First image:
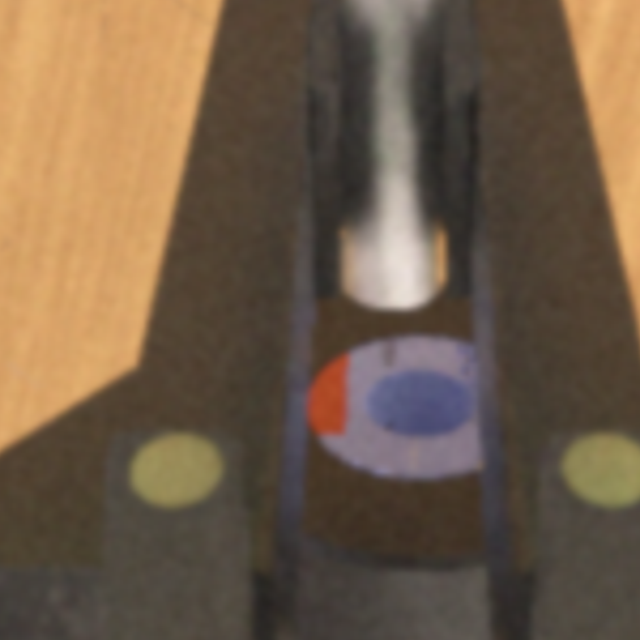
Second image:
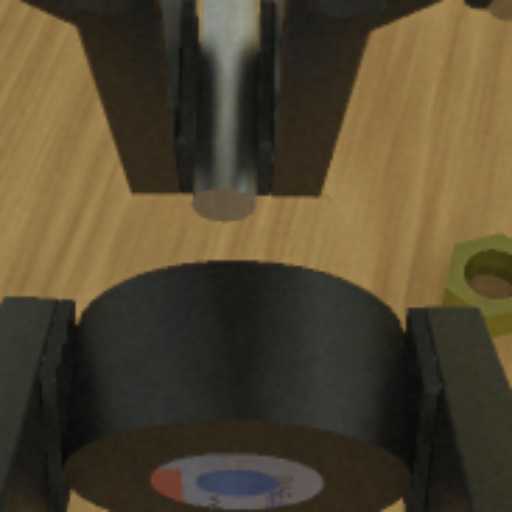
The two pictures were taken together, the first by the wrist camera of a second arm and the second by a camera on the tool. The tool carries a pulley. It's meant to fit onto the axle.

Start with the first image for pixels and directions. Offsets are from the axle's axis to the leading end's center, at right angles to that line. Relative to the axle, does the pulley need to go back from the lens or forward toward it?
Forward toward the lens, 5 mm.
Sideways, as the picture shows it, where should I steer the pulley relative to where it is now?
Further left
